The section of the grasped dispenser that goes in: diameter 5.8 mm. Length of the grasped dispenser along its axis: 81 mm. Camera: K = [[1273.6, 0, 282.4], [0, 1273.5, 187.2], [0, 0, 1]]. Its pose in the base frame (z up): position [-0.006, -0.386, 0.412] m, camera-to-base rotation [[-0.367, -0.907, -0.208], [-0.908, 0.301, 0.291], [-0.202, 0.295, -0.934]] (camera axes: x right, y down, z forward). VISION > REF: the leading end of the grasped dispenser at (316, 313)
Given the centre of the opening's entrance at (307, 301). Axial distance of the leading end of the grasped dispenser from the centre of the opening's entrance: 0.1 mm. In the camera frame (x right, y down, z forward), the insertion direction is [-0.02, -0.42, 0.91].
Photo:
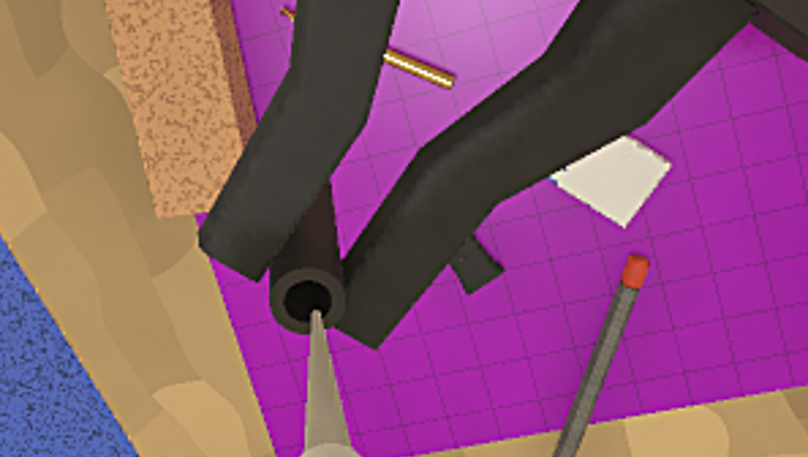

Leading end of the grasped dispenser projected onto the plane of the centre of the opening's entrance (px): (316, 313)

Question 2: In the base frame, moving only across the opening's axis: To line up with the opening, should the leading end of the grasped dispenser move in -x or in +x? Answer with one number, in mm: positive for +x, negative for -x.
2.0

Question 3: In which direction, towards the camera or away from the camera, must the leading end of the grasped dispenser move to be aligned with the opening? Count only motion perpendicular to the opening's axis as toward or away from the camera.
Towards
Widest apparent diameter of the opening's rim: 49 px
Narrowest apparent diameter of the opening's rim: 42 px

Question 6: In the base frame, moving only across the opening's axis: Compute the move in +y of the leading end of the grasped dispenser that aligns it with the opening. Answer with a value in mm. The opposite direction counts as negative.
0.3
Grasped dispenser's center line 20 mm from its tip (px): (323, 399)
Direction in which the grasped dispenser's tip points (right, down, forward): [-0.02, -0.42, 0.91]
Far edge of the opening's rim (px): (309, 322)

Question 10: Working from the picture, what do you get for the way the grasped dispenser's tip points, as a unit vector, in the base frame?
[0.20, 0.16, -0.97]
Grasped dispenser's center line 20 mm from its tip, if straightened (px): (323, 399)

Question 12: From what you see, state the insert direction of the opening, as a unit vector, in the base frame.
[0.20, 0.16, -0.97]
